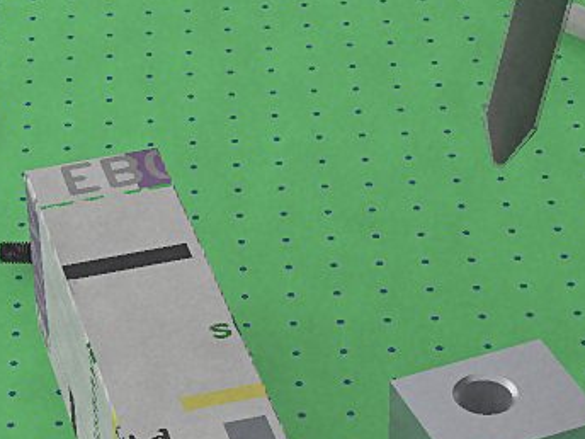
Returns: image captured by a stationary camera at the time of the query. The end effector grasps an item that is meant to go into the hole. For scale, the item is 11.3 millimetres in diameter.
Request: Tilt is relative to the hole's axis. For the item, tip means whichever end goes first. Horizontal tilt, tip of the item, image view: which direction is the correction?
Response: Right
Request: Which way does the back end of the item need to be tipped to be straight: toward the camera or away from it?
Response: The back end needs to be tipped toward the camera.
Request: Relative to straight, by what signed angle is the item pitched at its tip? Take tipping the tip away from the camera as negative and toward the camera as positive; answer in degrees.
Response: +3.9°
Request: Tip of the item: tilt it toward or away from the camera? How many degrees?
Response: Away, 3.9°
